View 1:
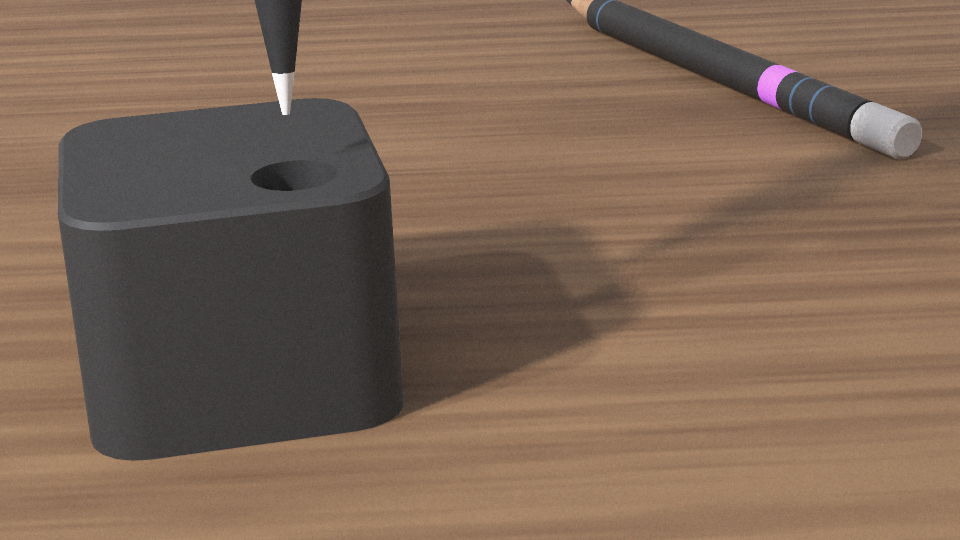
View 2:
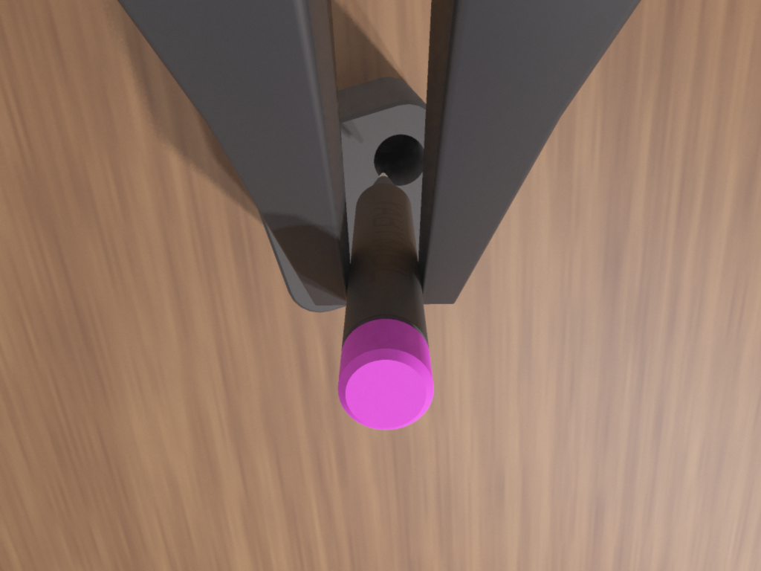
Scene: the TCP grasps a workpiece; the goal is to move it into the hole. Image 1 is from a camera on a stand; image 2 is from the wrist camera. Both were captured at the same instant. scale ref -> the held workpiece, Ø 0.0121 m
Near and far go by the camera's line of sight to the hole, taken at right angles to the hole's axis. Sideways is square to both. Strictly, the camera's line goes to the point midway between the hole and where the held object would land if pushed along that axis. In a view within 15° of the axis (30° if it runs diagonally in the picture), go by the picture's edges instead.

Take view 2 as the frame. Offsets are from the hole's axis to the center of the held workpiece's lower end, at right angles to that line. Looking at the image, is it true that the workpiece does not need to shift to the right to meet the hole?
No

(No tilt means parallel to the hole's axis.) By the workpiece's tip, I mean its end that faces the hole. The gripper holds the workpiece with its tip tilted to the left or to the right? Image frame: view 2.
The tip is tilted to the right.

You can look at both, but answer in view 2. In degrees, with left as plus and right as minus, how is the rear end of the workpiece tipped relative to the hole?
+6°
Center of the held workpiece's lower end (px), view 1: (286, 114)
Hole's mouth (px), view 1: (294, 175)
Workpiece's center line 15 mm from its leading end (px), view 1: (279, 19)
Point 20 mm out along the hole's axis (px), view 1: (283, 52)
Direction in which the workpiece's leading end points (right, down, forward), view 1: [0.03, 0.96, 0.29]
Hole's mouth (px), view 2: (399, 160)
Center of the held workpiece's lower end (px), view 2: (383, 175)
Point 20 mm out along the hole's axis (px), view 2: (411, 182)
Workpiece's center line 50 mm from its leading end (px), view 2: (384, 249)
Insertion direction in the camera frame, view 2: [-0.11, -0.42, 0.90]
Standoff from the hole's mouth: 8.4 mm
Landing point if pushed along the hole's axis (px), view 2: (379, 166)
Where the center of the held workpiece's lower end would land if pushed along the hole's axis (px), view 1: (290, 163)
